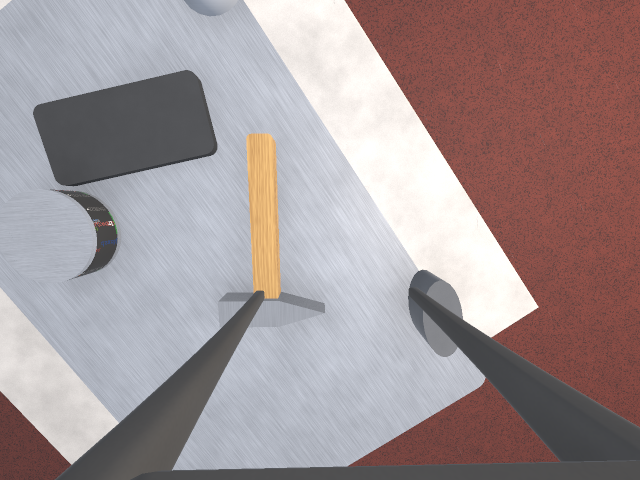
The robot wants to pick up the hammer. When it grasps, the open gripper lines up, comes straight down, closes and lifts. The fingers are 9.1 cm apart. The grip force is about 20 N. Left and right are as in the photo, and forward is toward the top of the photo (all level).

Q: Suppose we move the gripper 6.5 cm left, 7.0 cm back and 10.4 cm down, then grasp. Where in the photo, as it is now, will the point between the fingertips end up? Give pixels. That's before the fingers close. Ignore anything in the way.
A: (268, 324)

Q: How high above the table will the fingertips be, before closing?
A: 0.6 cm

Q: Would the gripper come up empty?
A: Yes

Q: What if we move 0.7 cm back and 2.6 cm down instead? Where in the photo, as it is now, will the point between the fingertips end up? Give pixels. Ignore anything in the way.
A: (334, 290)

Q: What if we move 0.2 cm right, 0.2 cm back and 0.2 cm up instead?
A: (339, 297)
